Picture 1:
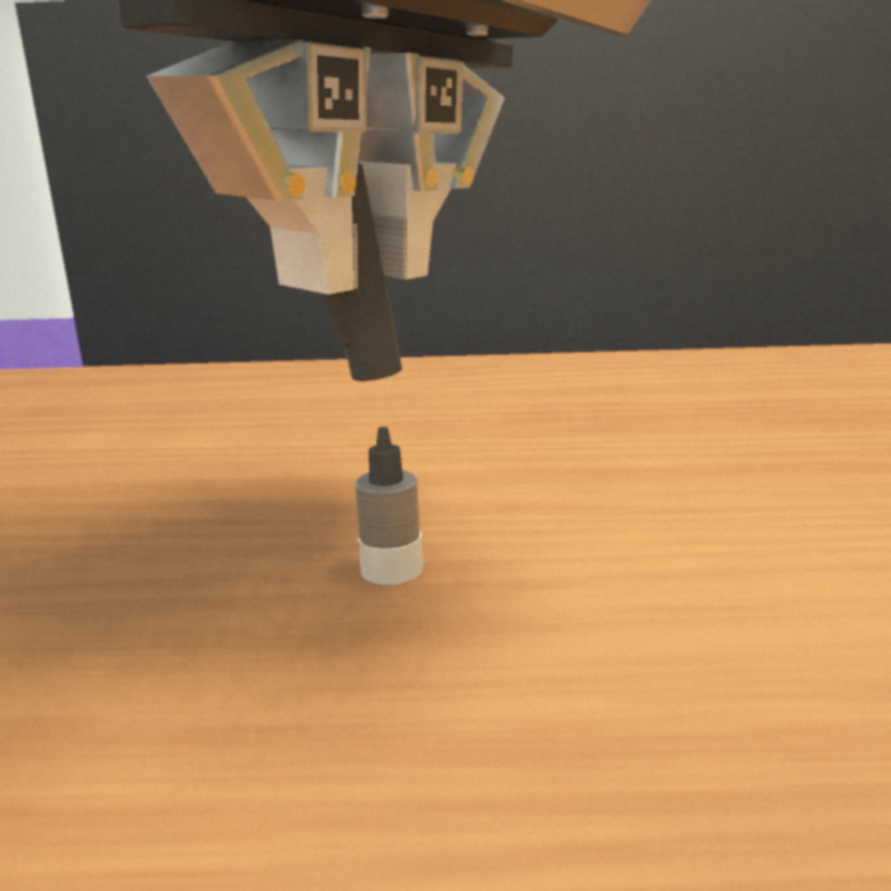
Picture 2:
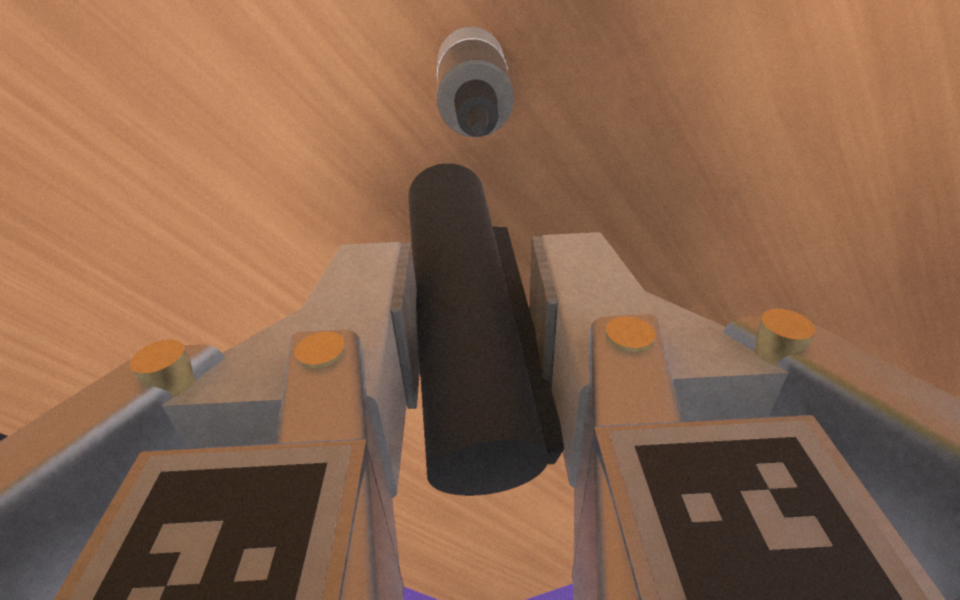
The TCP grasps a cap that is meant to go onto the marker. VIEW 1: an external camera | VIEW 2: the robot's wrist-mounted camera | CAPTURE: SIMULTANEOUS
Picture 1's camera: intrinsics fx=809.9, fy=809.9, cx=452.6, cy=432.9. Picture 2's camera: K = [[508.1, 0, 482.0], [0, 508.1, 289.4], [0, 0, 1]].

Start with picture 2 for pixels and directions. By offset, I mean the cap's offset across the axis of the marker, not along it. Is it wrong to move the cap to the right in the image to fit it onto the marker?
No

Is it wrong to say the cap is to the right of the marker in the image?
Yes

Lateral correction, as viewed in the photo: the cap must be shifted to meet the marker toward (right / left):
Right

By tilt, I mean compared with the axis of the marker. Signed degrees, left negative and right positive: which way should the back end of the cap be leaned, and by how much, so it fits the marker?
-5°

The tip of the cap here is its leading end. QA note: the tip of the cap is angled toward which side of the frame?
Left

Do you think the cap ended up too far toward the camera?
No

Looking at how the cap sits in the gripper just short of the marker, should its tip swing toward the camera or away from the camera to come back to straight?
Its tip should swing 6° away from the camera.
